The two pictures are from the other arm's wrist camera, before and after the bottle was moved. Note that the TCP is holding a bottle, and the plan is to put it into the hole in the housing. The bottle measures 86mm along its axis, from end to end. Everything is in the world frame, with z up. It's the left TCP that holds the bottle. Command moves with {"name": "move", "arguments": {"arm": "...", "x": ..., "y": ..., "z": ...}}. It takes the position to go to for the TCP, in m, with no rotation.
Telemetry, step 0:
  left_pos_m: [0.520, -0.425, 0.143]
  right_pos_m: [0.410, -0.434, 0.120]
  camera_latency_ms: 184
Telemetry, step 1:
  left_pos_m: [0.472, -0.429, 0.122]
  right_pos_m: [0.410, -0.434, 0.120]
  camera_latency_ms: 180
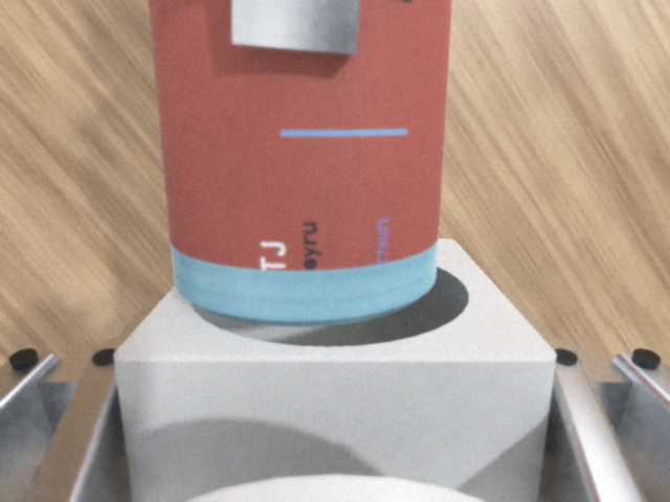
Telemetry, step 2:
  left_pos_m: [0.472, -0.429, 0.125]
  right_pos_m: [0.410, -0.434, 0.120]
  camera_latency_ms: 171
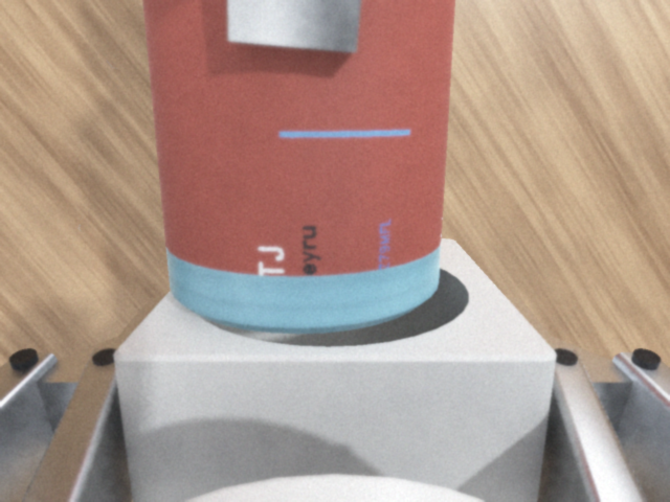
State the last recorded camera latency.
171 ms
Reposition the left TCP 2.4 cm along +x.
{"name": "move", "arguments": {"arm": "left", "x": 0.496, "y": -0.429, "z": 0.125}}
